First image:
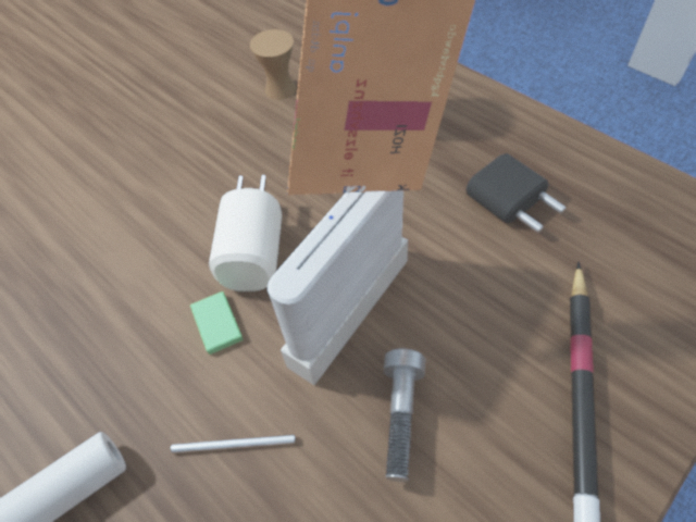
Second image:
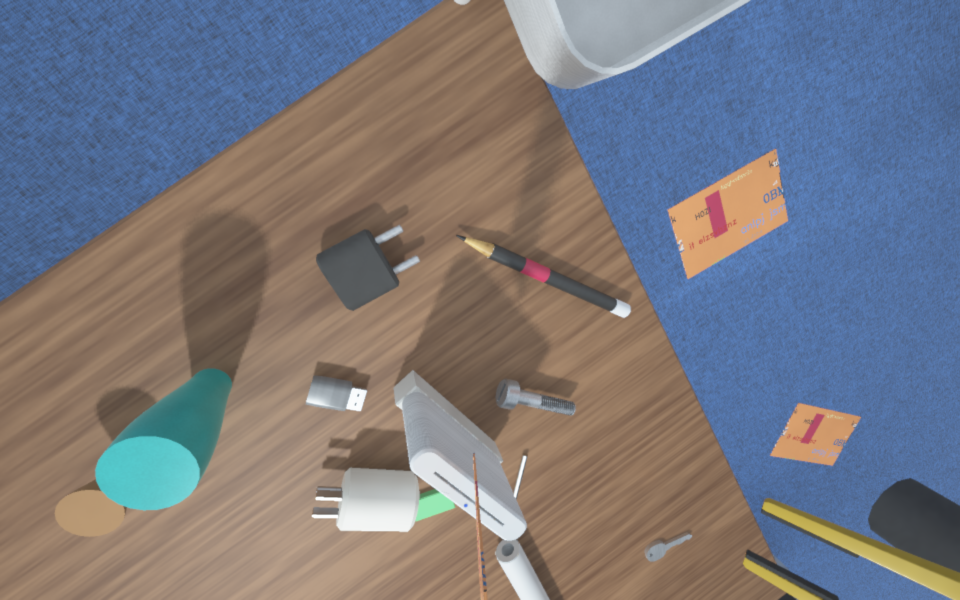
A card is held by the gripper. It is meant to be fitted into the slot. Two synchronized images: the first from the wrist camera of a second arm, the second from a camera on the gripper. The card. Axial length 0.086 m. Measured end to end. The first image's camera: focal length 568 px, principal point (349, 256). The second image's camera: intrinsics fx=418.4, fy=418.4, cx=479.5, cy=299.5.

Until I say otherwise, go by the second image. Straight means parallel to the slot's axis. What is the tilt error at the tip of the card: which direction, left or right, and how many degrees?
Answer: Right, 7.2°
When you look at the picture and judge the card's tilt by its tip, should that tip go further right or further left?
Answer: The tip should go further left.
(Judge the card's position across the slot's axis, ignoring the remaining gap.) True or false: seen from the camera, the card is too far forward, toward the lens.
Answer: True
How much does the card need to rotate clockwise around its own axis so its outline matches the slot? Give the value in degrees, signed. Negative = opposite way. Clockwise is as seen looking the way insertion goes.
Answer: -40.0
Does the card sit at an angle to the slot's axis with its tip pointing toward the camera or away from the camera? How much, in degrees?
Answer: away, 17.6°
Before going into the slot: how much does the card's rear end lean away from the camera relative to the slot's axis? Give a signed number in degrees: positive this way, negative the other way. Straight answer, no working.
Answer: -17.6
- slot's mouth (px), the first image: (338, 221)
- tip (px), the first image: (356, 192)
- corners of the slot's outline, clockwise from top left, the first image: (372, 179), (375, 180), (300, 268), (298, 266)
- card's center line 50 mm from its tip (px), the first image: (381, 67)
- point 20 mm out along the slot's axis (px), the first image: (334, 189)
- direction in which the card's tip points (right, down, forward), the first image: [-0.15, 0.74, 0.65]
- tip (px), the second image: (476, 509)
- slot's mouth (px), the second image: (471, 500)
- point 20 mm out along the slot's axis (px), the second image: (481, 532)
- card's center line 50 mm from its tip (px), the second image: (482, 589)
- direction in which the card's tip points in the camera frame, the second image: [-0.05, -0.05, 1.00]
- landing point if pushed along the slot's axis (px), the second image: (469, 487)
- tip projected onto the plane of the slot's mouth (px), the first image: (358, 215)
